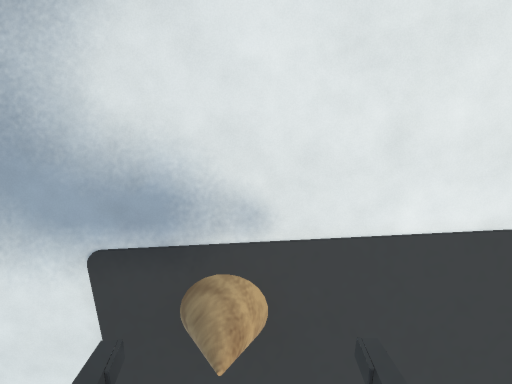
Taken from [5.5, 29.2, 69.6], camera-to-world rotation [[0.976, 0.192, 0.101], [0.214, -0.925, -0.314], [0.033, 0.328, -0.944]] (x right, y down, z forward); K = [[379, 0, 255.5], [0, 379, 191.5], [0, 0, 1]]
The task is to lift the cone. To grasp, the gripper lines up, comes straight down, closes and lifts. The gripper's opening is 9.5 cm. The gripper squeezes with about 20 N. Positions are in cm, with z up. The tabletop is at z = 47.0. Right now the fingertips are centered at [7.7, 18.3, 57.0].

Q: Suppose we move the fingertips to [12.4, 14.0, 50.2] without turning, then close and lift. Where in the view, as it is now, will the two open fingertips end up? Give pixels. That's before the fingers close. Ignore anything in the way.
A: [224, 335] and [374, 334]

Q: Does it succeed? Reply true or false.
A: false
